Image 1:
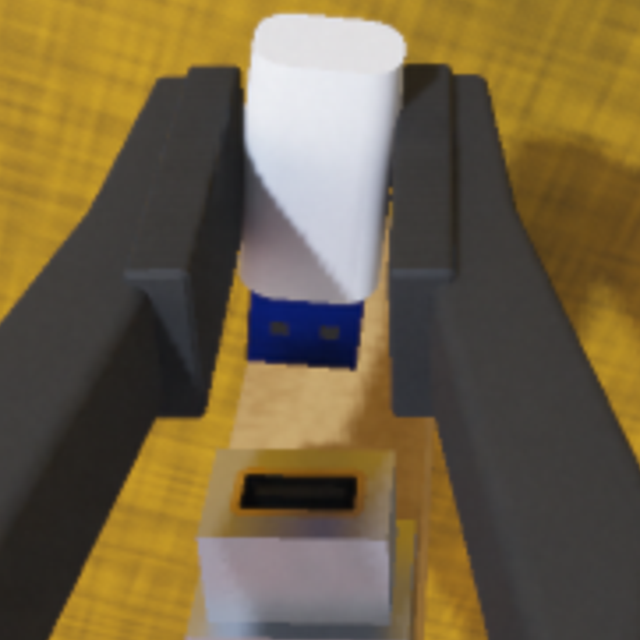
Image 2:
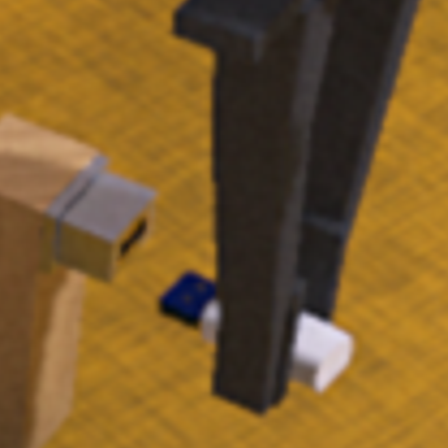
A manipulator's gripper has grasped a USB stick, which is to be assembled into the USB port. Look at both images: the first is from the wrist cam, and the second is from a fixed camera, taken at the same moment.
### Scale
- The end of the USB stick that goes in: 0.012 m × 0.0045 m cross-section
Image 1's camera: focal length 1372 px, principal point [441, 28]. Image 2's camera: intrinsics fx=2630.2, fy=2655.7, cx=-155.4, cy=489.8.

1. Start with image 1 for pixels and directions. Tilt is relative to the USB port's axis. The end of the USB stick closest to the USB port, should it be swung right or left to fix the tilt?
It should be swung right.
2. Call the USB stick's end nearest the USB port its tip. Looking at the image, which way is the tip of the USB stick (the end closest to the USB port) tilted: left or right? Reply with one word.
left
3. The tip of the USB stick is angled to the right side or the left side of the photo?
It is angled to the left side.
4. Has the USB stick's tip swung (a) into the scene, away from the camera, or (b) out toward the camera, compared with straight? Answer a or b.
a
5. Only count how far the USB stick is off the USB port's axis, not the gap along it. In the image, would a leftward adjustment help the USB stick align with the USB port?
Yes
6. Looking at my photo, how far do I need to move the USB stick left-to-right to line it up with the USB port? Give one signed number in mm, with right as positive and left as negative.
-1.5 mm
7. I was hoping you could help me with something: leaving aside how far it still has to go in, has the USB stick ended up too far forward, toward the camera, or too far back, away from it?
back
